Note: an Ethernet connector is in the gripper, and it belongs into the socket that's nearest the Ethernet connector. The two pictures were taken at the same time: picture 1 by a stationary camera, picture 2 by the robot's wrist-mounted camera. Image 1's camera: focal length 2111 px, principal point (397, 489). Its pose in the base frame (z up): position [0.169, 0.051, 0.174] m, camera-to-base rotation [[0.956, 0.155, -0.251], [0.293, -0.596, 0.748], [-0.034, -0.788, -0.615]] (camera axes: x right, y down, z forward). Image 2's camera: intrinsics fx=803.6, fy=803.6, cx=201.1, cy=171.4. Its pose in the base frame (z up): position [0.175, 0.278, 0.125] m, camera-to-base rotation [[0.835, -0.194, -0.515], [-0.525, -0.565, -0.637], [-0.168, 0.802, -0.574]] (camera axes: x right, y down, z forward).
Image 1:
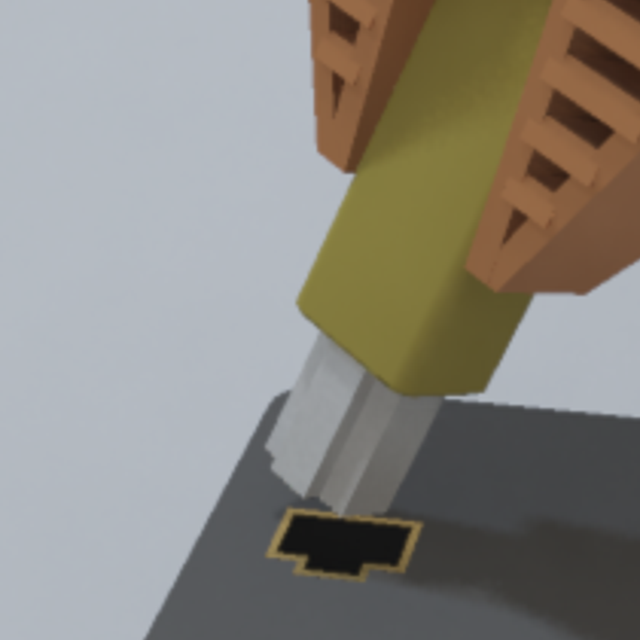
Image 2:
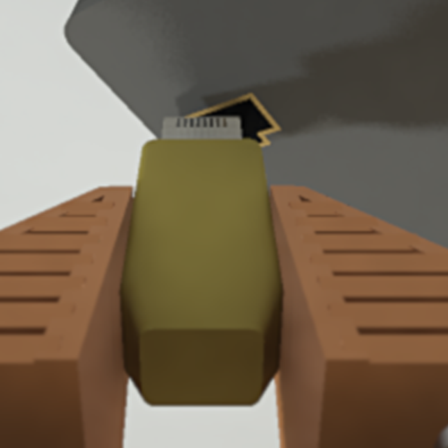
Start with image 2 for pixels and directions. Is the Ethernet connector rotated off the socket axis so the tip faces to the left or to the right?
left

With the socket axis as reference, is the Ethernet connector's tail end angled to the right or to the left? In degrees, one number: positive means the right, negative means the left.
7

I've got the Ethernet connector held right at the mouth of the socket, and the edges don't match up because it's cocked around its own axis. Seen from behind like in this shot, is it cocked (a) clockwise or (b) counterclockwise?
a

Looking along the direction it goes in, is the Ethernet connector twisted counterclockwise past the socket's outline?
No.

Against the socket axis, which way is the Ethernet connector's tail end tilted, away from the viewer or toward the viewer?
toward

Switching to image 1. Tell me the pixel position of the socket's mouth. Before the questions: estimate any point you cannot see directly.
(344, 539)

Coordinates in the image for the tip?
(324, 481)

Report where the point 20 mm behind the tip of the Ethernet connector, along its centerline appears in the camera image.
(410, 305)

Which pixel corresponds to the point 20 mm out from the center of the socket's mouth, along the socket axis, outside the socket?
(338, 359)

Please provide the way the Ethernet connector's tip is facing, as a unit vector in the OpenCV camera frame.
[-0.41, 0.82, 0.40]

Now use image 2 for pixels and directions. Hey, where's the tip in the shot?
(201, 136)

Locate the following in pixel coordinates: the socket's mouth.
(231, 123)

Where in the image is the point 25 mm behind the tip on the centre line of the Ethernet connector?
(201, 217)

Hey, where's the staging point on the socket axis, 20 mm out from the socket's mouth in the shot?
(203, 222)

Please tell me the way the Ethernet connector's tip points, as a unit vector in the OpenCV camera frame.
[0.00, -0.46, 0.89]

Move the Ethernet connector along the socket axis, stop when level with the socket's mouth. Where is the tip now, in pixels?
(207, 116)

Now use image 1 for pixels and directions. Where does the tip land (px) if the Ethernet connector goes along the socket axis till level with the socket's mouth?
(326, 520)
